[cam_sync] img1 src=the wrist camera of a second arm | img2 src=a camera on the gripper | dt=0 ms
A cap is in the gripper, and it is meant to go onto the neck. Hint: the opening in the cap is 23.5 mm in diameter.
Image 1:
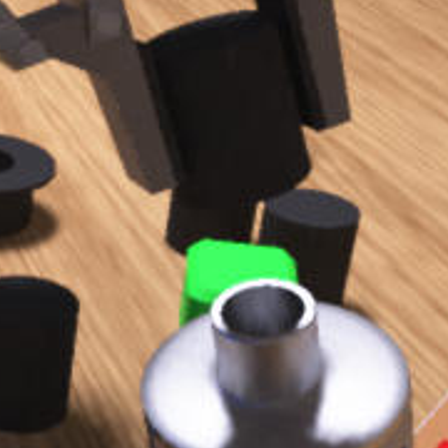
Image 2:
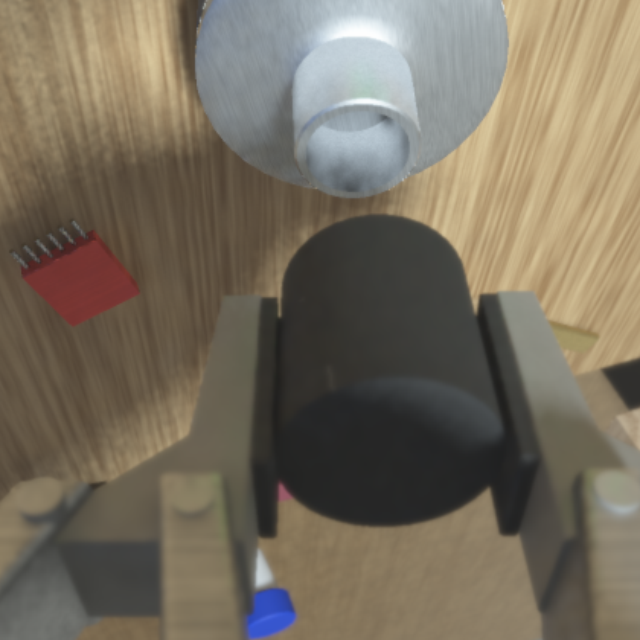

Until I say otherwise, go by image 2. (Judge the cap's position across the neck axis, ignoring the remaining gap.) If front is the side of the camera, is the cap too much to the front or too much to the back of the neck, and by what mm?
Too much to the front, 2.1 mm.

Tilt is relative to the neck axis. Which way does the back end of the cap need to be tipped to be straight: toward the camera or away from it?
The back end needs to be tipped away from the camera.
